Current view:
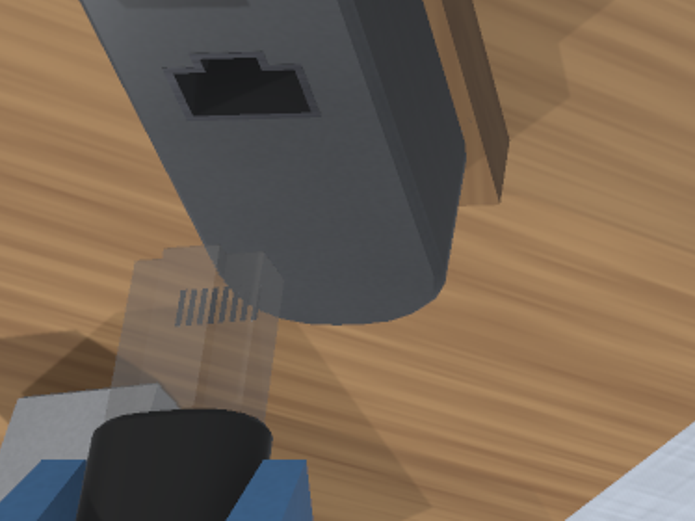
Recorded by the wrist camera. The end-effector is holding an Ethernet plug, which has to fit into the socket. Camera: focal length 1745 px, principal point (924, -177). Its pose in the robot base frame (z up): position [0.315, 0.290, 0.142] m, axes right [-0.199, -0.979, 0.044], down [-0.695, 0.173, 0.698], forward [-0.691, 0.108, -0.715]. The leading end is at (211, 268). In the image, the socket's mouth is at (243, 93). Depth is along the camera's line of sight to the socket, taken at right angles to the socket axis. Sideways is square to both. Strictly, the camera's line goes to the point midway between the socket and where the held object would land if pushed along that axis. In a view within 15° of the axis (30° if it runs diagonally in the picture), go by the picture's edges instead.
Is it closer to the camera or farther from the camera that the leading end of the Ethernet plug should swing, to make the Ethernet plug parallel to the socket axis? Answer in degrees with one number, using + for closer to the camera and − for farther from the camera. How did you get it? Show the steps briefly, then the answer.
If it were straight, the Ethernet plug would be seen about 60° from end-on
It's seen about 67° from end-on
Its back end leans 67 - 60 = 7° farther from the camera, so its leading end points closer to the camera
Answer: -7
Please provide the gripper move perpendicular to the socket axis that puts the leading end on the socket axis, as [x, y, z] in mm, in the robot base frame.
[-2.4, 3.7, 0.0]
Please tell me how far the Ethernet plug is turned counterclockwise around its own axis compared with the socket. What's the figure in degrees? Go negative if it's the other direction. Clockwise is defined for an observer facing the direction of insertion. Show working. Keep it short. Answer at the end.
Across its leading end, its midline runs from (147, 273) to (274, 263)
Matched to the socket, that would run from (147, 273) to (274, 263)
So it's rolled about 0°
Answer: 0
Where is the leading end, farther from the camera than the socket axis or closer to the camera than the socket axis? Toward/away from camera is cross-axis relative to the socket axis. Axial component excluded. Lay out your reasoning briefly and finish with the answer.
Leading end at (211, 268), socket at (243, 93)
Gap along the axis ≈ 22.7 mm
Pushed straight in, it lands at (266, 73)
Its miss has a component of 23.9 px closer to the camera
Scale that way ≈ 5.79 px/mm
Offset = 23.9 / 5.79 = 4.1 mm
Answer: closer
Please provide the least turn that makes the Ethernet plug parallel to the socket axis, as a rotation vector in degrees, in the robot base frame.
[-1, 9, 0]
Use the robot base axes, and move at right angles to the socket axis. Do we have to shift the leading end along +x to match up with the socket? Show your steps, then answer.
Move right ≈ -1.6 mm, along [-0.58, -0.82, 0.00]
Move farther from the camera ≈ 4.1 mm, along [-0.82, 0.58, 0.00]
x: -1.6 × -0.58 + 4.1 × -0.82 = -2.4 mm
Answer: no
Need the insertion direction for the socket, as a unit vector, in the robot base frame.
[0.00, 0.00, -1.00]
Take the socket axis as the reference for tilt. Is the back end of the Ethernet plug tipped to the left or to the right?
right
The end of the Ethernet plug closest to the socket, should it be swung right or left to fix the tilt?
It should be swung right.
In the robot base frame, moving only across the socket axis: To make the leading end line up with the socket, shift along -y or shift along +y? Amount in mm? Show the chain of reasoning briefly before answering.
Move right ≈ -1.6 mm, along [-0.58, -0.82, 0.00]
Move farther from the camera ≈ 4.1 mm, along [-0.82, 0.58, 0.00]
y: -1.6 × -0.82 + 4.1 × 0.58 = 3.7 mm
Answer: +y, 3.7 mm
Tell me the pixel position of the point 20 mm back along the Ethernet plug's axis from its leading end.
(175, 488)
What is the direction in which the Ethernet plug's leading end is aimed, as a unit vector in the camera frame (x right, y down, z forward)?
[-0.09, -0.80, 0.59]
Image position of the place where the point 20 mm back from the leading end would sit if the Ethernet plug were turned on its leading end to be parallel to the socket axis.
(152, 475)
